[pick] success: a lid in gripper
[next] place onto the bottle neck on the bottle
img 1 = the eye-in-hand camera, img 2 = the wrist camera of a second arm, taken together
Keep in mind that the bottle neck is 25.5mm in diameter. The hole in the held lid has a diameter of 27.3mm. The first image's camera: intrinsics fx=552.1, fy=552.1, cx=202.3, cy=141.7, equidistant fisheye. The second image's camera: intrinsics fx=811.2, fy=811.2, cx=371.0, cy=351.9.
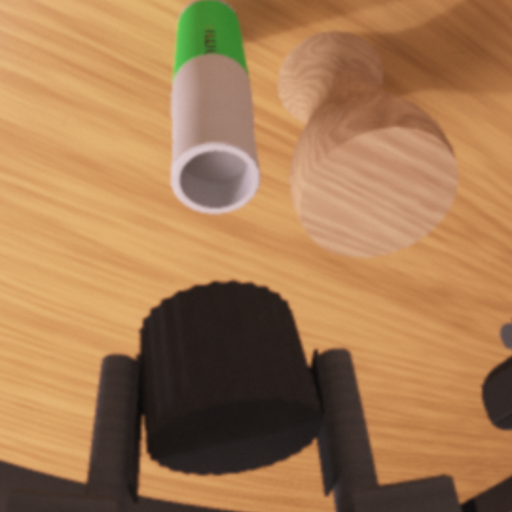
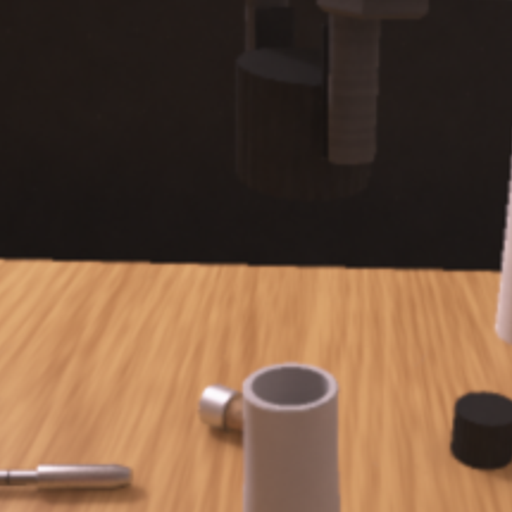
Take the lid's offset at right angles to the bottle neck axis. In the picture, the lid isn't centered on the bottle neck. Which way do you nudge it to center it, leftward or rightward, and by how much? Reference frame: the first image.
Rightward, 1 mm

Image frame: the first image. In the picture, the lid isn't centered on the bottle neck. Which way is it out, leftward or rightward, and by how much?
Leftward, 1 mm

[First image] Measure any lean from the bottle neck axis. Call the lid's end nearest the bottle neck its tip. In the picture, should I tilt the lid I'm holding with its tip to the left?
No

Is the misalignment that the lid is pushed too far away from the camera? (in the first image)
No

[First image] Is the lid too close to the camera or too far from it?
Too close

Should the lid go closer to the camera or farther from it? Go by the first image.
Farther
